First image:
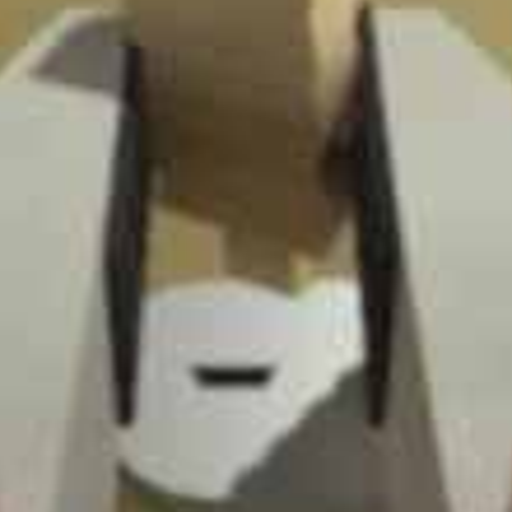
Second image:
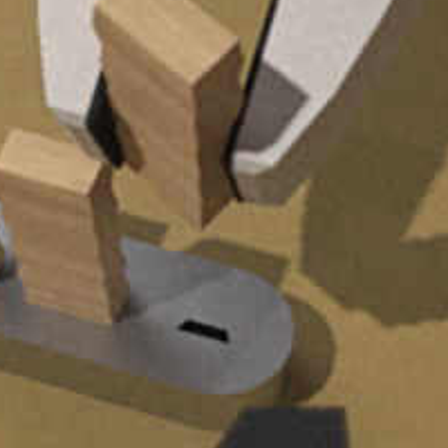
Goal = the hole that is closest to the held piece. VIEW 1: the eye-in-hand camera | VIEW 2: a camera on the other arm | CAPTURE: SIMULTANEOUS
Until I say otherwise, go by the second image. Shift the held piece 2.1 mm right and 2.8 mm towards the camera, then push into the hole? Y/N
No. Swing the held piece's top 11.3 deg away from the camera, pivoting on its lower end. Roll it 23.9 deg counterclockwise, as seen from its top. Then make that move, and guide it straight in.
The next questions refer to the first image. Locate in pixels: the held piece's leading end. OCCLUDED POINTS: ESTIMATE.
[265, 281]
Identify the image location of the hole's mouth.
[233, 377]
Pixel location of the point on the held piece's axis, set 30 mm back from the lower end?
[243, 22]
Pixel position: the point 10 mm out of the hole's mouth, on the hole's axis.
[232, 337]
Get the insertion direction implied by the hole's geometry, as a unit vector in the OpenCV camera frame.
[0.00, 0.56, 0.83]
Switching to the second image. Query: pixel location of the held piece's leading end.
[184, 212]
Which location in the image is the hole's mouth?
[205, 330]
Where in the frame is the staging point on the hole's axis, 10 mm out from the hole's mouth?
[203, 295]
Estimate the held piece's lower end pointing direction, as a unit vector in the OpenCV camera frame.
[-0.04, 0.27, 0.96]
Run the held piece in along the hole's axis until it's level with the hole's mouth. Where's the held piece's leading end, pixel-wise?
[191, 315]
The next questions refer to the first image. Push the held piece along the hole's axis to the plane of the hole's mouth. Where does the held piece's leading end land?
[263, 394]
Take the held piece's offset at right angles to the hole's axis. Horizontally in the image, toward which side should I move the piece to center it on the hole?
The left.
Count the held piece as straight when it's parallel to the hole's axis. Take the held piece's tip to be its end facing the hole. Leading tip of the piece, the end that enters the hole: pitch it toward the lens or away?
Away
